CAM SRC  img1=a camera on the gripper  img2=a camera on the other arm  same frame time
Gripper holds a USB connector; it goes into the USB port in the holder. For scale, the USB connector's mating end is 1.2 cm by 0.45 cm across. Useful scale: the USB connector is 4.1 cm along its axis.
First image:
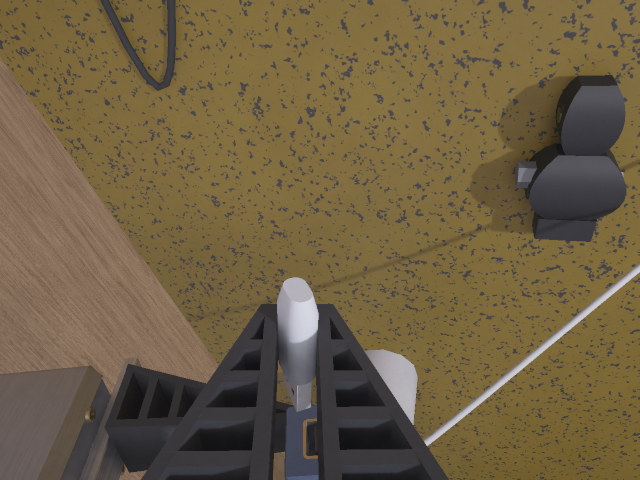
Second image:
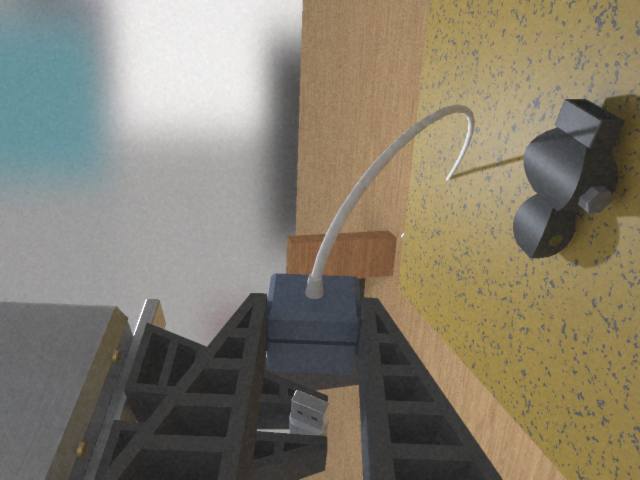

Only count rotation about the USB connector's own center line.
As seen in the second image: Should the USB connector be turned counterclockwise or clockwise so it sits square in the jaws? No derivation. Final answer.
counterclockwise
